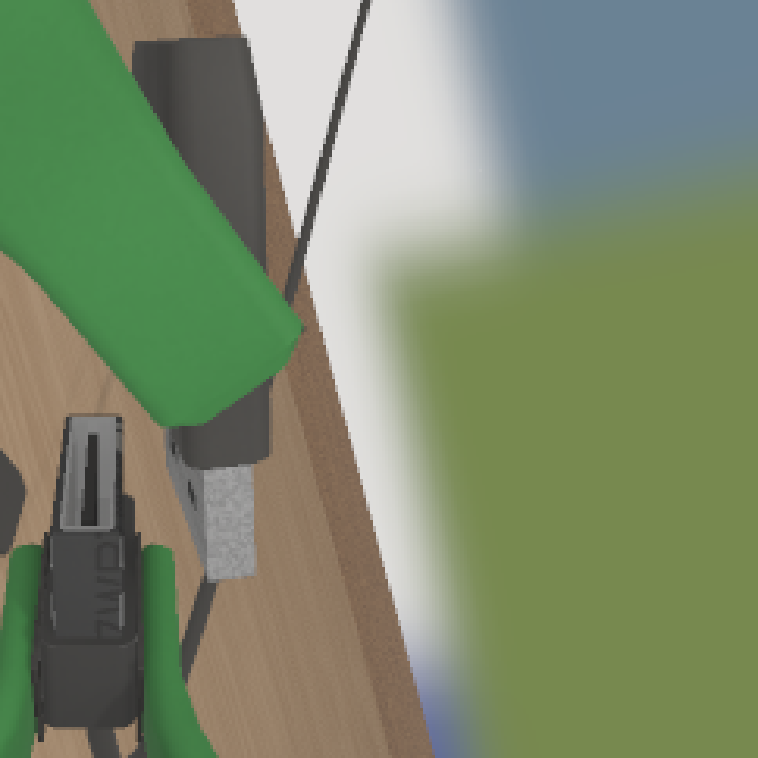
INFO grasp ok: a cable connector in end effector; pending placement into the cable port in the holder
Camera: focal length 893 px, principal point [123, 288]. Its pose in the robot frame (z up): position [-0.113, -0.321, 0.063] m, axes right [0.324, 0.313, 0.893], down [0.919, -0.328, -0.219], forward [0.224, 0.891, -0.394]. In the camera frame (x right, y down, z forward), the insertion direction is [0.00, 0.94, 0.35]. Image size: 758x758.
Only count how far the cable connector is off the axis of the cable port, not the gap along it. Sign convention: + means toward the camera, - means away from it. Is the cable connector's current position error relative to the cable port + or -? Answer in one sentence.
The error is +.
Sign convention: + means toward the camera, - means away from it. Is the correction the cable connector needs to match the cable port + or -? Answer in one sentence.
The correction is -.
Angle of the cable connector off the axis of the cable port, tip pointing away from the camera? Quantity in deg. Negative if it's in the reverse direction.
-4
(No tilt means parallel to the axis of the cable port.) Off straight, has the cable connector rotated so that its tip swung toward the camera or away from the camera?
Toward the camera
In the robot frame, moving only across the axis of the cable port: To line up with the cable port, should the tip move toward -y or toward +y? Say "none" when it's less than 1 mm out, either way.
+y
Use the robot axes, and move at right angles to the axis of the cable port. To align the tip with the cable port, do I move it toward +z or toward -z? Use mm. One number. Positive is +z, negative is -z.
-14.2
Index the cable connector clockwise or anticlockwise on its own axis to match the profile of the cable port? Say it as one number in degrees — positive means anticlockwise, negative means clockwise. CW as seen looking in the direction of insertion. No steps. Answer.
-7
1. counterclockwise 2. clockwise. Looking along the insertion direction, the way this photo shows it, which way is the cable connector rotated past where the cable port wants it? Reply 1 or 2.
1
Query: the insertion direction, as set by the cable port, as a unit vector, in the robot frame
[0.94, 0.00, -0.34]
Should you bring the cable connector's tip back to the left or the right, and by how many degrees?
The left, 4°
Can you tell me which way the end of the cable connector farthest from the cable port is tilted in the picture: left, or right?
Left
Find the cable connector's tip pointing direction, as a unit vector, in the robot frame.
[0.96, -0.05, -0.26]
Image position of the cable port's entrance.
[90, 467]
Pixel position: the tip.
[205, 516]
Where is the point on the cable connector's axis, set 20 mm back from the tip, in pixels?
[197, 331]
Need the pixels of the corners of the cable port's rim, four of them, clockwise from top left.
[75, 418], [111, 418], [109, 527], [63, 527]
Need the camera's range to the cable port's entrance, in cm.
10.5 cm
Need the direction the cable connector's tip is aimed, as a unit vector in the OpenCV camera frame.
[0.07, 0.96, 0.27]
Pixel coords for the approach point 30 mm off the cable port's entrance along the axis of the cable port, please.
[86, 214]
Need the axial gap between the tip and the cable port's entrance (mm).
1.1
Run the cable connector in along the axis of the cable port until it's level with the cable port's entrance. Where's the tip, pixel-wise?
[205, 525]
